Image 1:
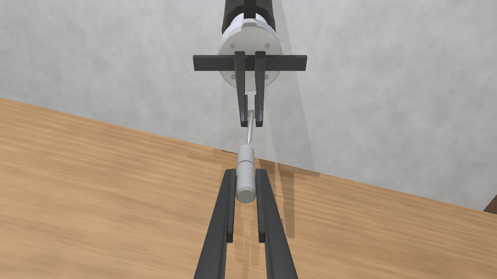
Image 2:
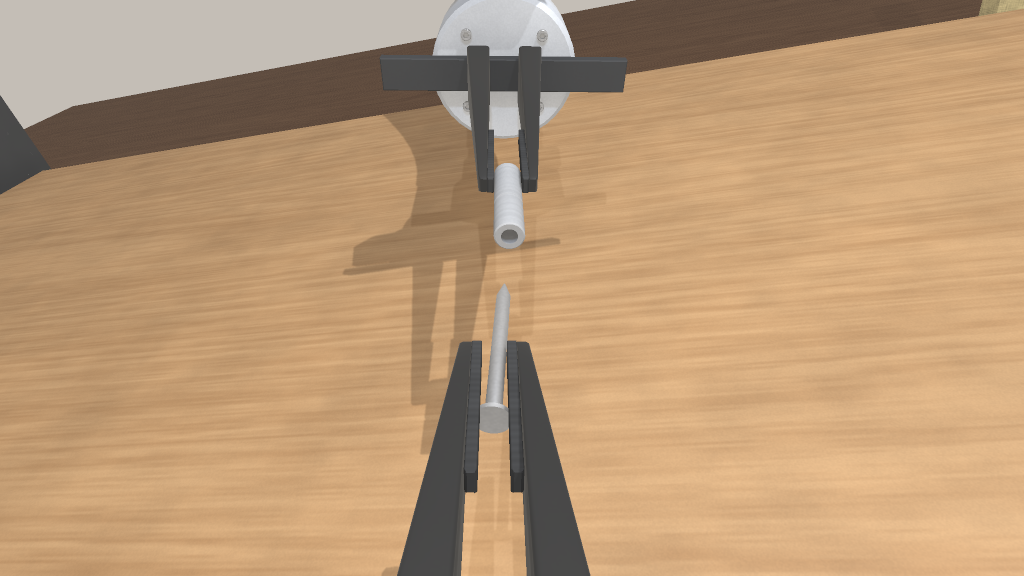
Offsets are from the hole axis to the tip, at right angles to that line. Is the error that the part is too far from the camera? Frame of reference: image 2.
Yes

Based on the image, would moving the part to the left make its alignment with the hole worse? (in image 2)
Yes

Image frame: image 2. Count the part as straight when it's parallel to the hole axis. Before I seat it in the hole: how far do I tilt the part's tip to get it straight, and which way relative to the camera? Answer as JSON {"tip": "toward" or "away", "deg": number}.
{"tip": "toward", "deg": 2}

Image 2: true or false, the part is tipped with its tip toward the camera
false

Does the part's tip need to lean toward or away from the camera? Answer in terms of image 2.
It needs to lean toward the camera.

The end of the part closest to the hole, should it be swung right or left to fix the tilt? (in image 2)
It should be swung left.

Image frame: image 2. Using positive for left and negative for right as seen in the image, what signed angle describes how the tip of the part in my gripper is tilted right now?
-4°
